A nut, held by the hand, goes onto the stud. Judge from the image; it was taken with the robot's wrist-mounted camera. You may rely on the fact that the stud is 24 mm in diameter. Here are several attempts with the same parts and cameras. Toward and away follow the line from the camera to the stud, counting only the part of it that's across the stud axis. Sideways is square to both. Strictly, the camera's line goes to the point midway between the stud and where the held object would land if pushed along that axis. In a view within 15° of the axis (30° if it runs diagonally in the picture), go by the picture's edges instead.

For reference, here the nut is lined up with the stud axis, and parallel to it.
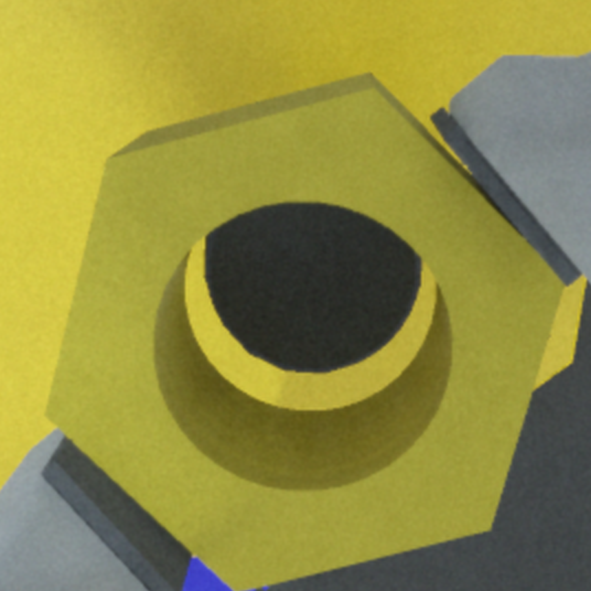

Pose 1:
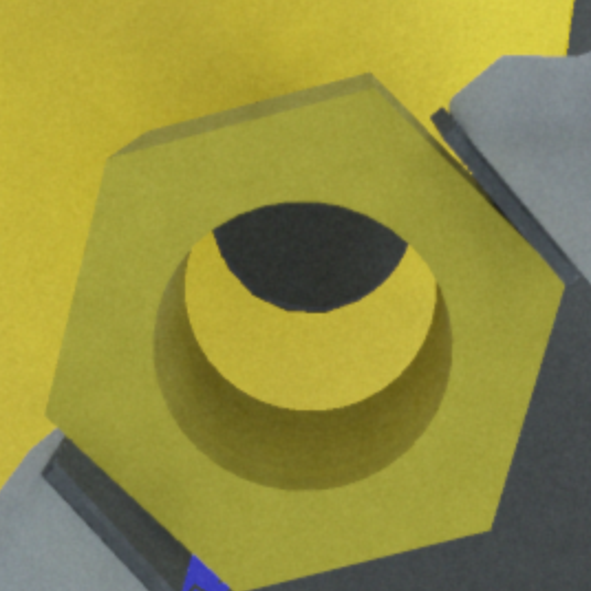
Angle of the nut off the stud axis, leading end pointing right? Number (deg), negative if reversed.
6
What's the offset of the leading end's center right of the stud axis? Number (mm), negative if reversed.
-2
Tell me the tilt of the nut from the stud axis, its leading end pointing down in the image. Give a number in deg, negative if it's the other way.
-4
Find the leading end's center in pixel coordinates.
(310, 290)

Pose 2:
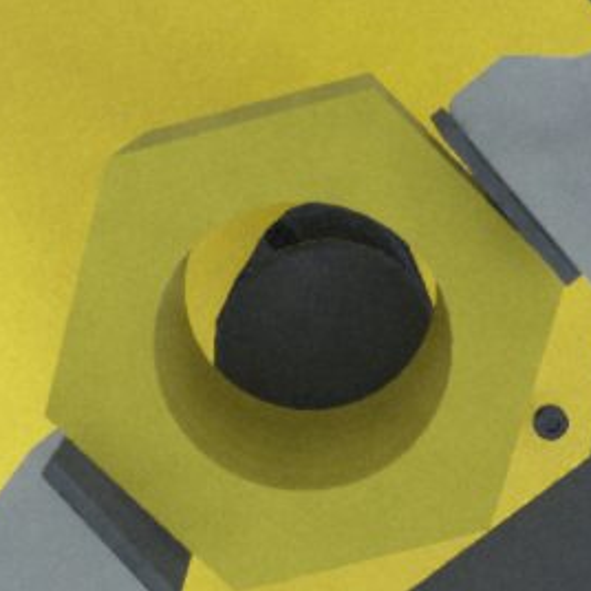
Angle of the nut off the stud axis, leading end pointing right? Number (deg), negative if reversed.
0
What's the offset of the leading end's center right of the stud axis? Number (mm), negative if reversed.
-2
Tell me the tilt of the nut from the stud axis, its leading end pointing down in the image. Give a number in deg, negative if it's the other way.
-4
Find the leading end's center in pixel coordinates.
(310, 290)

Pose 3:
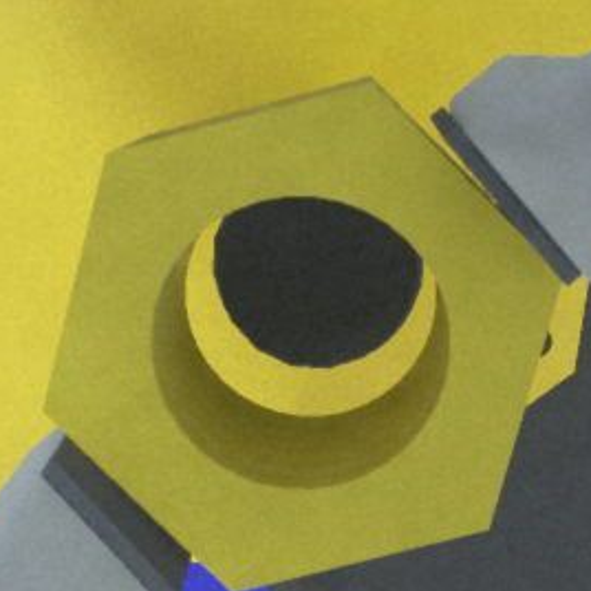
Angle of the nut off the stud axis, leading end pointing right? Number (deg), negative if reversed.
0
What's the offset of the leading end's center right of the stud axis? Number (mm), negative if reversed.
0
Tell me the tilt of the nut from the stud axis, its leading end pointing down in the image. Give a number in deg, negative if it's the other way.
0
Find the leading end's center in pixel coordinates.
(310, 294)

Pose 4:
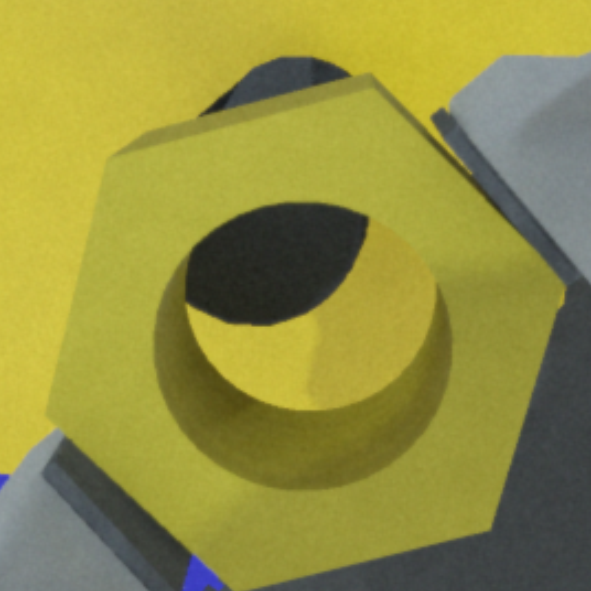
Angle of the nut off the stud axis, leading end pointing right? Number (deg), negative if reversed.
-2
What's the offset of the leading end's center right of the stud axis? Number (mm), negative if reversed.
8
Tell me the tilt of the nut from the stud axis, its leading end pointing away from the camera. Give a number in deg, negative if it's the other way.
5
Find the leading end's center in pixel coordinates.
(310, 290)

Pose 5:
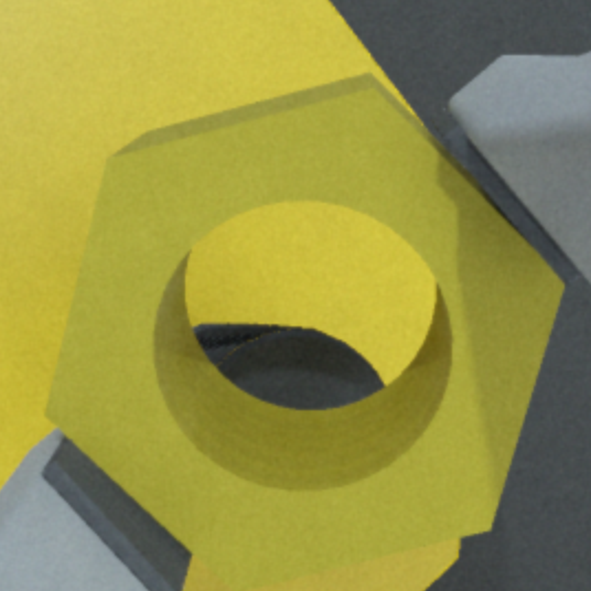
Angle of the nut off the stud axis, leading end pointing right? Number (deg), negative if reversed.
16
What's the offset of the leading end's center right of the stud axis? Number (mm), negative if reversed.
-2
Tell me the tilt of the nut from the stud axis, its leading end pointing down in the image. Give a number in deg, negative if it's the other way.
-14
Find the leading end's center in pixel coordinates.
(310, 290)
